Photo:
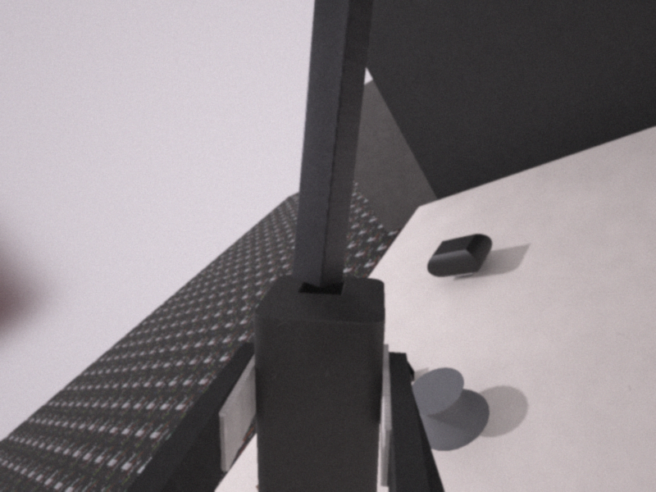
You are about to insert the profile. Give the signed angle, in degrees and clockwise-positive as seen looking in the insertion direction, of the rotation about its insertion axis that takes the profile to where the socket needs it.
-29°
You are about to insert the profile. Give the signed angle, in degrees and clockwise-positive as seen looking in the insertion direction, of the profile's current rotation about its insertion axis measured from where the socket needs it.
+29°
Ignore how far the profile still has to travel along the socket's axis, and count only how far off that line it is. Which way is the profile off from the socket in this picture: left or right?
left
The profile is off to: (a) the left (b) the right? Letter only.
a
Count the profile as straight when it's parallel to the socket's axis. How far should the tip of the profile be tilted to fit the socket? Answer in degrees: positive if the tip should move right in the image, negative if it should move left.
+5°
